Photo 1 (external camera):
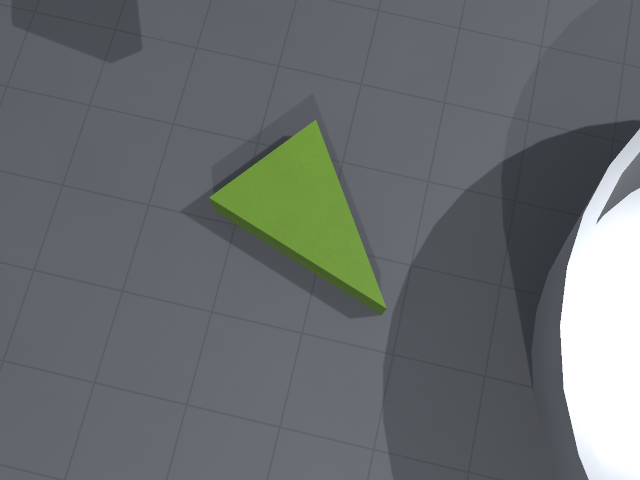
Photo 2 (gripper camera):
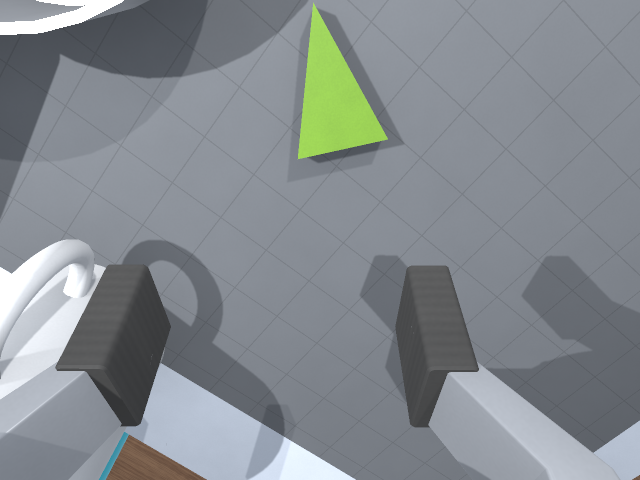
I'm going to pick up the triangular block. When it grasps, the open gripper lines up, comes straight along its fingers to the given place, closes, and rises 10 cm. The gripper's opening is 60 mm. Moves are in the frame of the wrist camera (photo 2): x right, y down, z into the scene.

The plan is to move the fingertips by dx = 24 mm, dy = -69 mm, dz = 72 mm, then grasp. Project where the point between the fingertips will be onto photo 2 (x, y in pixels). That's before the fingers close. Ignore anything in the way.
(354, 111)

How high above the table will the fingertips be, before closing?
14 mm

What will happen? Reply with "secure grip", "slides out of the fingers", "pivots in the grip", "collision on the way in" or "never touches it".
secure grip

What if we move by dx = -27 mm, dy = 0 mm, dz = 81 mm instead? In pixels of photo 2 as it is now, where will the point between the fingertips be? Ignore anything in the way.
(236, 273)

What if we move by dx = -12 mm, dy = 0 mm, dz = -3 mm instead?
(231, 300)
